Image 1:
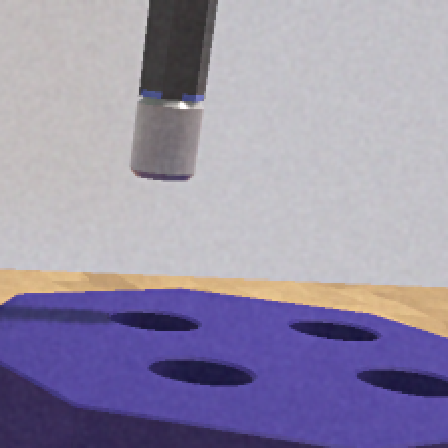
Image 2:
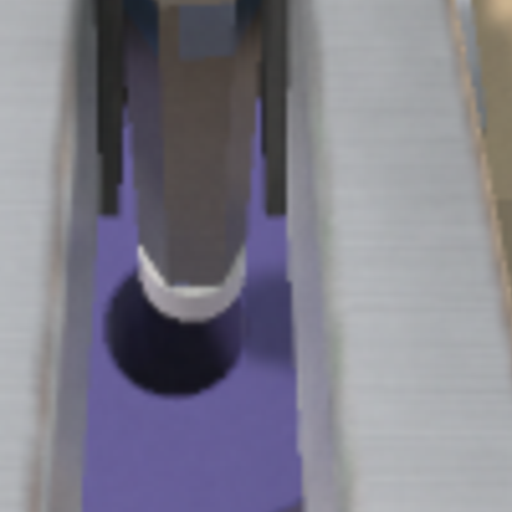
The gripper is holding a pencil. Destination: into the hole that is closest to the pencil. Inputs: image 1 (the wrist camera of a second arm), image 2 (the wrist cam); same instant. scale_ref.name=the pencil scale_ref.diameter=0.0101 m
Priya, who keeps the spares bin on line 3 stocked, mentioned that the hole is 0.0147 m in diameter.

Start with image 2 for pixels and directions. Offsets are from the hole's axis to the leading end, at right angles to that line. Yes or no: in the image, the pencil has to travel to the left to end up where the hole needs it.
Yes
